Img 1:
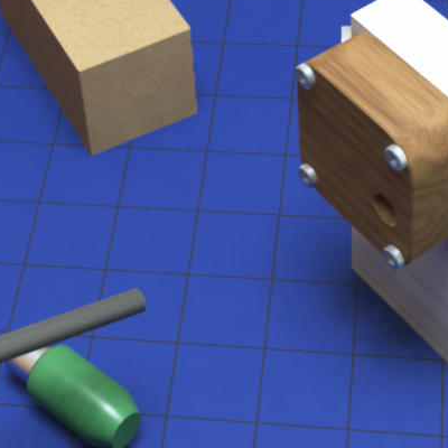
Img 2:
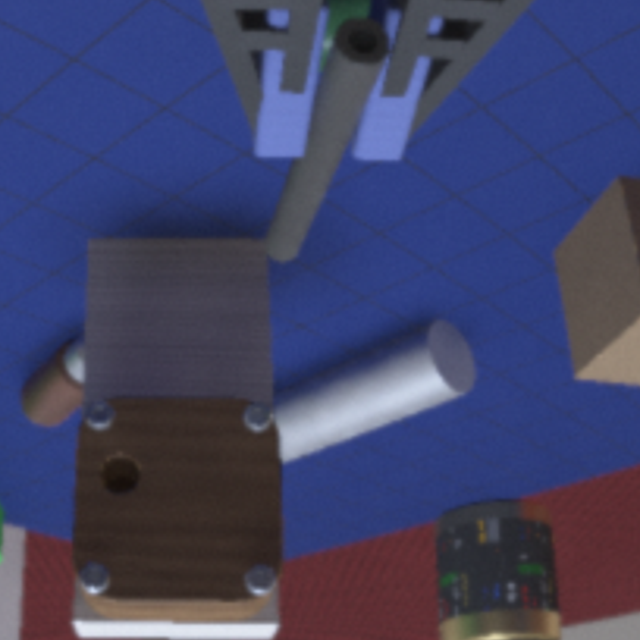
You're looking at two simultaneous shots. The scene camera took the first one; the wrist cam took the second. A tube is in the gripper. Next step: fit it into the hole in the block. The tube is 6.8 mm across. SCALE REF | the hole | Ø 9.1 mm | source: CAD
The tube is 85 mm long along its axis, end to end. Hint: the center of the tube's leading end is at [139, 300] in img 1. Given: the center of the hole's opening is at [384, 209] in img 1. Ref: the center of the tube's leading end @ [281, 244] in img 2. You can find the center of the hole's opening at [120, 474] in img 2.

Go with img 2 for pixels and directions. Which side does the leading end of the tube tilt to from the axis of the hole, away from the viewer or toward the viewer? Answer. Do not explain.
Away

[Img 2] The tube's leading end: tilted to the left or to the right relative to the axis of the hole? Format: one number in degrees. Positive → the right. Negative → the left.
-2

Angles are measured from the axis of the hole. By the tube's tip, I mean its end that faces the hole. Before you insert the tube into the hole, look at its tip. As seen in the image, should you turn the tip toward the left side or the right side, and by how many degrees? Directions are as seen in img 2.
The right side, 2 degrees

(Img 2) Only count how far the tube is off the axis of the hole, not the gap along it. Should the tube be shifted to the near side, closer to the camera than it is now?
Yes
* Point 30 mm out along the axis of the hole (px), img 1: [294, 263]
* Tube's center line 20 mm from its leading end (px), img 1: [77, 322]
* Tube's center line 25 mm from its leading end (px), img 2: [298, 202]
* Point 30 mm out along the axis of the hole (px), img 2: [114, 425]
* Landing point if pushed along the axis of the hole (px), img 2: [257, 374]
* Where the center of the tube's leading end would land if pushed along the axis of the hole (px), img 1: [310, 200]

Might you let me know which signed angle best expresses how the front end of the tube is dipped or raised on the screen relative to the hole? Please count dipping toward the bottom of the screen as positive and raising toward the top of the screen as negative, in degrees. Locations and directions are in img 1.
+9°

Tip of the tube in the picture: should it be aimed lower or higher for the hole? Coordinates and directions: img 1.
higher
